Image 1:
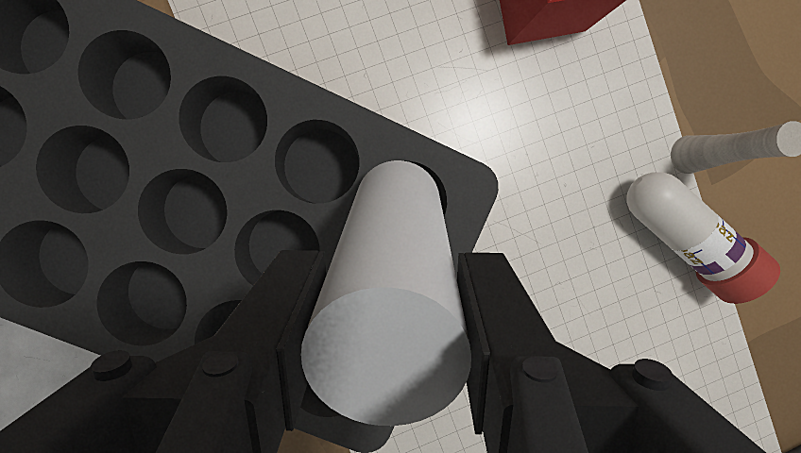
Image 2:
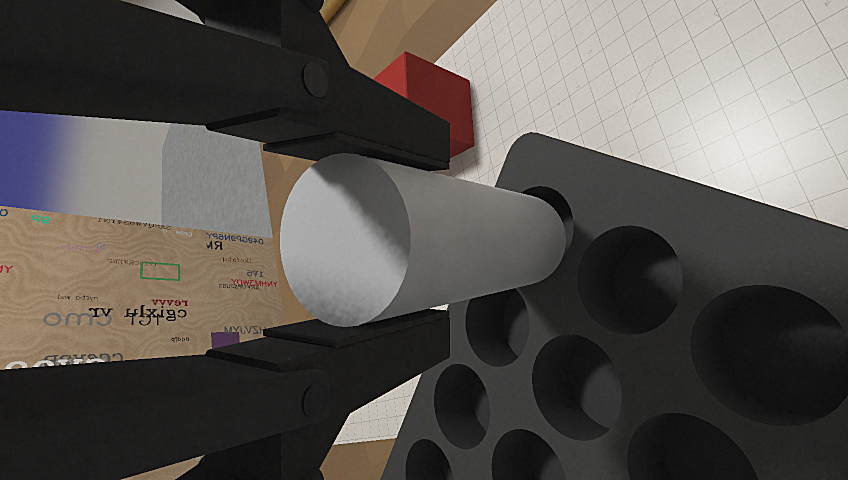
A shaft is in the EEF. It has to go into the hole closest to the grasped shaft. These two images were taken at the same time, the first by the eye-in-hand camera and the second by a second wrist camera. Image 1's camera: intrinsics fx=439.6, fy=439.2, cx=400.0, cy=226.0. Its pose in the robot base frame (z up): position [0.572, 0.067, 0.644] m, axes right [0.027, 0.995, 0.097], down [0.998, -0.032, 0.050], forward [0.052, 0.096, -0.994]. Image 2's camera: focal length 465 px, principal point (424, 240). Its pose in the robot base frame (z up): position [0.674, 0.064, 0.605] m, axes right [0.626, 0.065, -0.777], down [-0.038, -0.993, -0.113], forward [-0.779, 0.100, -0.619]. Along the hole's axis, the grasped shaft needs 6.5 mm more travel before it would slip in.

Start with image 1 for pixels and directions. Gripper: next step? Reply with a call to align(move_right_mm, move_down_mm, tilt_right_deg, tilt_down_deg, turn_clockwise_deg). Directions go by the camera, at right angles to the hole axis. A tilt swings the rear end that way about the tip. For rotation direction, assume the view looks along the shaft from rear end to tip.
align(4.0, 0.3, 6, -19, 0)
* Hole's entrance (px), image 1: (406, 202)
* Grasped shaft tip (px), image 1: (398, 201)
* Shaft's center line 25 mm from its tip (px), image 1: (396, 226)
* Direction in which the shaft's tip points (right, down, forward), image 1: [0.02, -0.37, 0.93]
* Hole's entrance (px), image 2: (534, 230)
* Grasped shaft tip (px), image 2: (520, 239)
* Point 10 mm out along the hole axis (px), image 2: (515, 226)
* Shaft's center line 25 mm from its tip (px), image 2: (490, 239)
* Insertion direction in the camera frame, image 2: [0.78, 0.11, 0.62]
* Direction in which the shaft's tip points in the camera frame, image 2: [0.53, 0.00, 0.85]
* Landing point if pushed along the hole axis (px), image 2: (532, 242)
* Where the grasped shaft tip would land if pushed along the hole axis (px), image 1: (396, 201)
